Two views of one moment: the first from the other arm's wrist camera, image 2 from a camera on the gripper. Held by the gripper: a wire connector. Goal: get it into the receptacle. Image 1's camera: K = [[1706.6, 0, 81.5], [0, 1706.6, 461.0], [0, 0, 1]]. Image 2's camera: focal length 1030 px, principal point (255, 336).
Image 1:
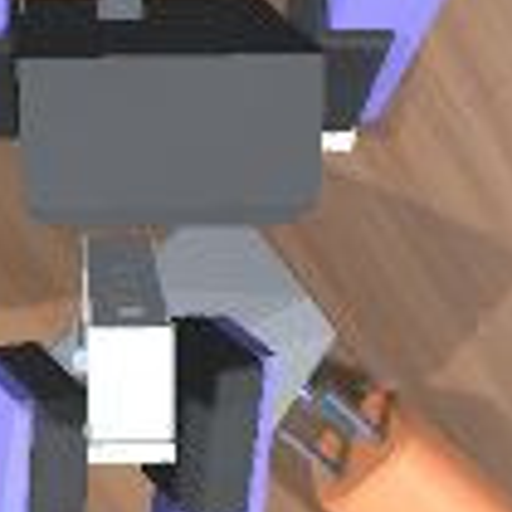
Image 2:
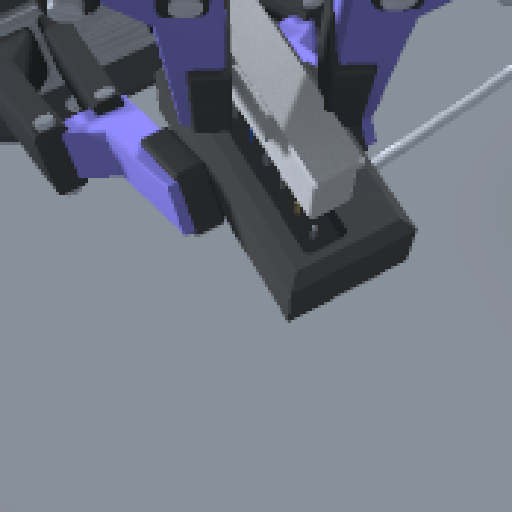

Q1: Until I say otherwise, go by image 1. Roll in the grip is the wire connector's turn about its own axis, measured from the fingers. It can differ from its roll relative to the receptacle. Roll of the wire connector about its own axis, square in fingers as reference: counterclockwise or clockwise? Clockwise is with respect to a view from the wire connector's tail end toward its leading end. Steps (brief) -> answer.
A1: Across its leading end, its midline runs from (84, 277) to (161, 276)
Square in the fingers, that would run from (88, 282) to (156, 271)
So it's rolled about 26° counterclockwise
Answer: Counterclockwise

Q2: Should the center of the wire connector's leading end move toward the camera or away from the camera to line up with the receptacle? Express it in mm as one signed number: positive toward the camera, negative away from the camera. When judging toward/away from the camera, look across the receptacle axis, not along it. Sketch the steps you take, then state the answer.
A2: Image 1: leading end at (123, 277), receptacle at (121, 169)
Image 2: leading end at (275, 124), receptacle at (274, 161)
Let g be the gap along the axis, d the offset away from image 1's camera, and s the offset to the right in image 1
s ≈ 0.1 mm
In image 1 it looks 11.7 mm out along the axis: 0.98 g - 0.2 d = 11.7
In image 2 it looks 6.4 mm out along the axis: 0.51 g - 0.71 d + 0.48 s = 6.4
Solving: g = 11.9 mm, d = -0.4 mm
Answer: -0.4

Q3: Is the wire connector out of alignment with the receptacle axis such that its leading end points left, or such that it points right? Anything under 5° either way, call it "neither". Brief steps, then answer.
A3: Leading end at (123, 277)
10 mm back along its center line: (123, 363)
If it were straight, that would be at (123, 363)
The difference has a component of 0.0 px right
At about 8.89 px/mm, that's 0.0 / 8.89 = 0.0 mm
Its tail end leans asin(0.0 / 10) = 0° that way
Answer: neither

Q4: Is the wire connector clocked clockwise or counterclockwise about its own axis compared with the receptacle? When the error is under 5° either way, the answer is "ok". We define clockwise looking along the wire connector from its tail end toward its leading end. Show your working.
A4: Across its leading end, its midline runs from (84, 277) to (161, 276)
Matched to the receptacle, that would run from (84, 277) to (161, 276)
So it's rolled about 0°
Answer: ok
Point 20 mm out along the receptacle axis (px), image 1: (122, 346)
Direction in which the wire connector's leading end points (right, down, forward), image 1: [-0.02, -0.93, -0.36]
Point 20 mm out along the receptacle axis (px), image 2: (277, 99)
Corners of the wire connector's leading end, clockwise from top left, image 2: (203, 53), (243, 34), (352, 199), (310, 221)
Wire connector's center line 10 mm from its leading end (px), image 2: (277, 91)
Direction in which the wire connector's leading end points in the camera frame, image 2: [-0.01, 0.36, 0.93]
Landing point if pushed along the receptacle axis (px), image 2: (274, 159)
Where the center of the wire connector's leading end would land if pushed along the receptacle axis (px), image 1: (122, 169)
